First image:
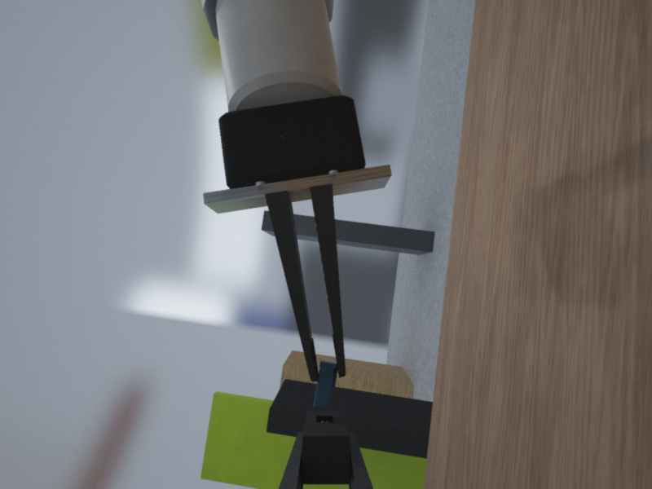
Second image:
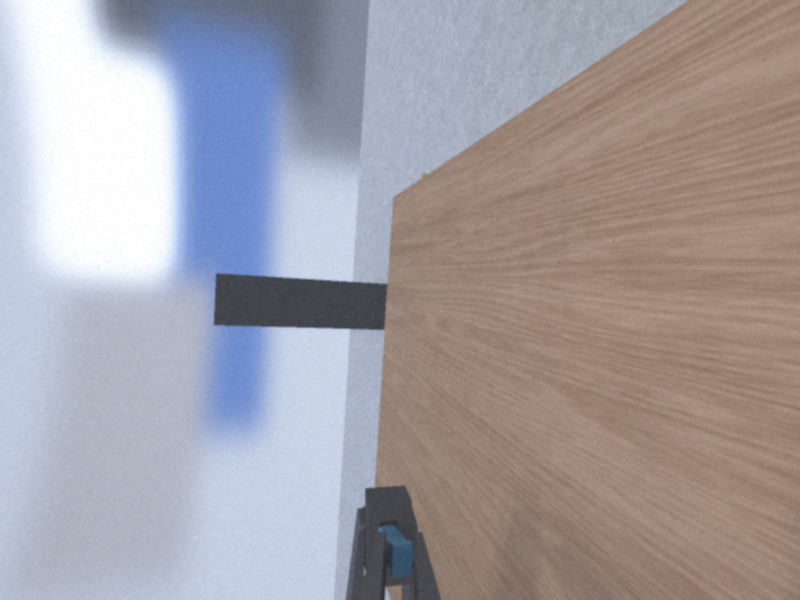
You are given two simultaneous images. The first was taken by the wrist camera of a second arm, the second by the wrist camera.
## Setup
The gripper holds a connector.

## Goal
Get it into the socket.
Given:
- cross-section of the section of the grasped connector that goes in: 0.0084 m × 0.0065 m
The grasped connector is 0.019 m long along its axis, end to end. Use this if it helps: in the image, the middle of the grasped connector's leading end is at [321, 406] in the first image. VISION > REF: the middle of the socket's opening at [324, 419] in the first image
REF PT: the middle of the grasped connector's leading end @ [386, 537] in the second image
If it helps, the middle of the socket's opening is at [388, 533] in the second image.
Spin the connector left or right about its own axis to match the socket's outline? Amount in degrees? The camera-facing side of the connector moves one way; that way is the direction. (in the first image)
right, 2 deg
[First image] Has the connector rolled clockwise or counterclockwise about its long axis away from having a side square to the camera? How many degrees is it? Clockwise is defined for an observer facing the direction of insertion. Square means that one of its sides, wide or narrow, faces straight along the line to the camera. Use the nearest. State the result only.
clockwise, 1 deg
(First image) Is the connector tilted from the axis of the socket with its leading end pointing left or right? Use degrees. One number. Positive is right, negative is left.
-10
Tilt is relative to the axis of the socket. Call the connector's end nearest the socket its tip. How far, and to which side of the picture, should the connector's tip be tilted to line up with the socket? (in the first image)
10° to the right
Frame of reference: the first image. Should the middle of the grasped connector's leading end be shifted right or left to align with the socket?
right
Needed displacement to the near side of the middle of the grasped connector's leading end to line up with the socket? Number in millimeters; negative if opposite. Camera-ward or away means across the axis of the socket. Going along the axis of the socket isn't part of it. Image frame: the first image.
1.0
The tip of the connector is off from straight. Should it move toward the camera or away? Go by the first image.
away
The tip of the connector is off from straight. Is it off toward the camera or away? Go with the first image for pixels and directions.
toward
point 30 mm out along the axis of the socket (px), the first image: [324, 346]
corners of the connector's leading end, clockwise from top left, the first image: [314, 403], [328, 405], [328, 409], [313, 406]
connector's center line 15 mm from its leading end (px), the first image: [327, 370]
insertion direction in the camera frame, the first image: [0.00, 0.98, -0.21]
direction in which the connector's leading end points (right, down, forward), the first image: [-0.17, 0.94, -0.28]
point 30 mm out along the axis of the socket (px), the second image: [400, 580]
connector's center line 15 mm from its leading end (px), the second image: [399, 555]
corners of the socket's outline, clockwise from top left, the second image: [379, 521], [397, 520], [397, 544], [379, 546]
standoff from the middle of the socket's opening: 4.9 mm
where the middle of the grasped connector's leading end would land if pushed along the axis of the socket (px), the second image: [384, 531]
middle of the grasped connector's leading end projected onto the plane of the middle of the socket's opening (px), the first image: [321, 418]
